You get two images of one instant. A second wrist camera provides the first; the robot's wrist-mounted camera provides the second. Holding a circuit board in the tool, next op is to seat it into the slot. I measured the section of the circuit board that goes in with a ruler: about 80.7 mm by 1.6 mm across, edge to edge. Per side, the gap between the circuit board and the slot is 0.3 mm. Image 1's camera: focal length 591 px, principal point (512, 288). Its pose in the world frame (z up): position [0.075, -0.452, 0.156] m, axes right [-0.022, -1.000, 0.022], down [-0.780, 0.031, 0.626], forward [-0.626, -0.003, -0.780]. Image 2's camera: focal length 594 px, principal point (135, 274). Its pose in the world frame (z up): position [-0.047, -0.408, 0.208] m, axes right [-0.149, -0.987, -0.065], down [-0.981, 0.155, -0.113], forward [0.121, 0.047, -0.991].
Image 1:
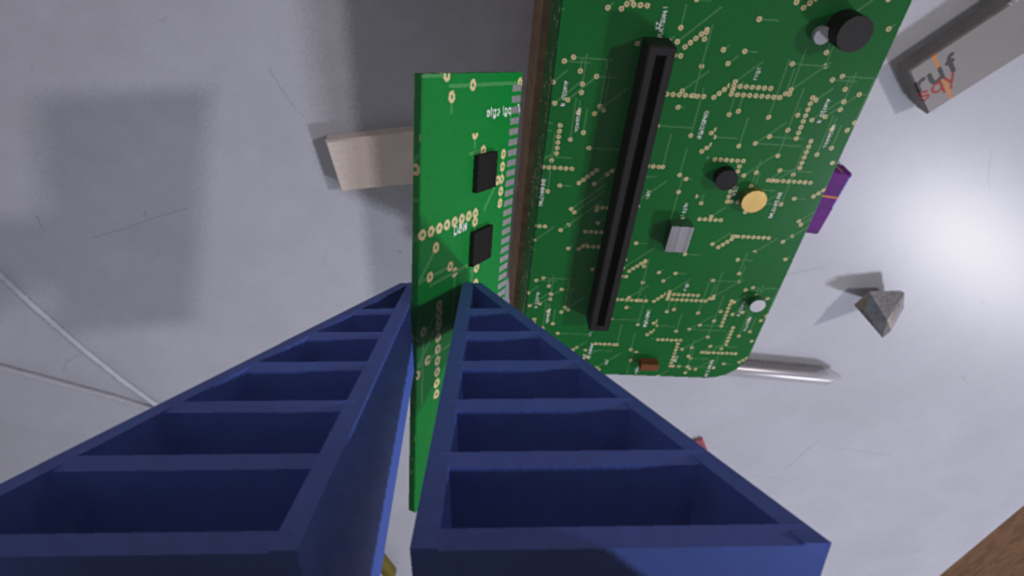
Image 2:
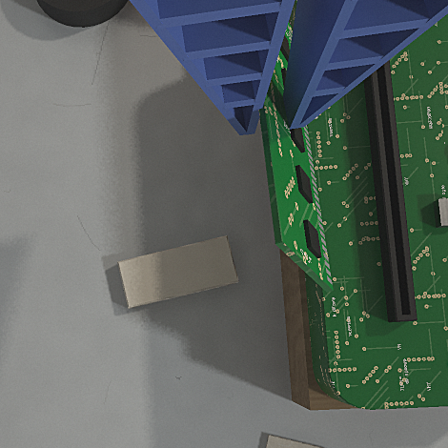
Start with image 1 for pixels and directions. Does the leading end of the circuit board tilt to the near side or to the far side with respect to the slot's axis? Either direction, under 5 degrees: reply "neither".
Far side
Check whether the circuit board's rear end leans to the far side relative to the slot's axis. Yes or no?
No
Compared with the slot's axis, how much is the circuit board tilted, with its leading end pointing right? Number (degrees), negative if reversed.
23.6
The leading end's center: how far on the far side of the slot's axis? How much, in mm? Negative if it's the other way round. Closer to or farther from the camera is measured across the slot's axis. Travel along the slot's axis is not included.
-12.3
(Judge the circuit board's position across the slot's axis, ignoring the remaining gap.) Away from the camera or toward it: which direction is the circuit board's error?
Toward the camera.
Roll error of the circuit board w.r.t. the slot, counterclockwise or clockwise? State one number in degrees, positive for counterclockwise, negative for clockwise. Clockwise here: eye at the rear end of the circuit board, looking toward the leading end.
3.5
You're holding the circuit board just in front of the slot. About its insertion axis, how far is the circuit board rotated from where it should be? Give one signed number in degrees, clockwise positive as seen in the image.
-3.5°
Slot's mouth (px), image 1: (625, 213)
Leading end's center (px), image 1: (504, 270)
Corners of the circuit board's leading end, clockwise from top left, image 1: (515, 81), (522, 82), (495, 420), (489, 418)
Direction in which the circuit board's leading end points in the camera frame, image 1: [0.45, -0.31, 0.84]
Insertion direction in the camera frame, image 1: [-0.02, -0.63, 0.78]
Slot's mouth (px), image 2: (392, 183)
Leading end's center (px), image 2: (307, 147)
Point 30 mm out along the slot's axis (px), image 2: (434, 152)
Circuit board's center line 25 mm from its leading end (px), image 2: (271, 95)
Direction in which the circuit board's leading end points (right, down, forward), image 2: [0.55, 0.31, 0.77]
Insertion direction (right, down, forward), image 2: [0.07, 0.11, 0.99]
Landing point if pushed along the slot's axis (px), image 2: (284, 180)
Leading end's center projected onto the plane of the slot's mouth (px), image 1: (502, 195)
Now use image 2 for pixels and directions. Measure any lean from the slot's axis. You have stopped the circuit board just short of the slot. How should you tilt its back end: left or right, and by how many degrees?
Right, 30.0°
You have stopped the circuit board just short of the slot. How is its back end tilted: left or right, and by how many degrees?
Left, 30.0°
